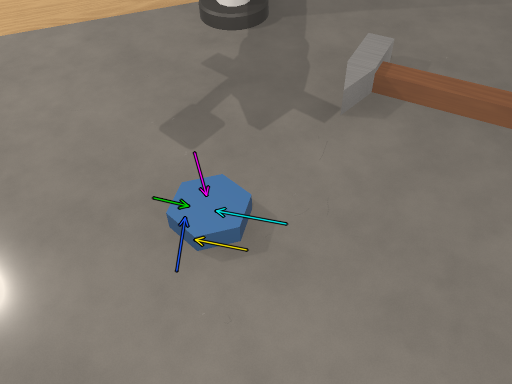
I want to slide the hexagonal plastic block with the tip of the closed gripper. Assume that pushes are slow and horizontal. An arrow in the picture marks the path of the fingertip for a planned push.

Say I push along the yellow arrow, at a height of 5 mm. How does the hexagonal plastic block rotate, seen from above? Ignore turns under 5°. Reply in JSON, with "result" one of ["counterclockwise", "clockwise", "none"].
{"result": "clockwise"}
